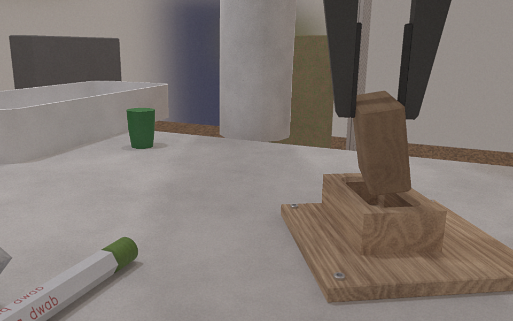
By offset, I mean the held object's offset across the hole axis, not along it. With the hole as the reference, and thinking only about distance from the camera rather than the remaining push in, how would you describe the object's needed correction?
Further from the camera
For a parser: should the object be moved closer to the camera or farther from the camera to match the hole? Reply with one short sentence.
It should be moved farther from the camera.
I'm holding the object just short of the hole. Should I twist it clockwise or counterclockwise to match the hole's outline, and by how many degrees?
Counterclockwise, 13 degrees.
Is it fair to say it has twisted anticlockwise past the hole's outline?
No
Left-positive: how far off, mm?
-1.7 mm
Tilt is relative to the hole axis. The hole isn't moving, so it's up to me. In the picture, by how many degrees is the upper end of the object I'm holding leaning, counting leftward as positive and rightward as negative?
10°
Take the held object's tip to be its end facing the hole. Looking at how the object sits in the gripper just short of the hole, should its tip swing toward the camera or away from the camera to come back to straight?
Its tip should swing 6° toward the camera.
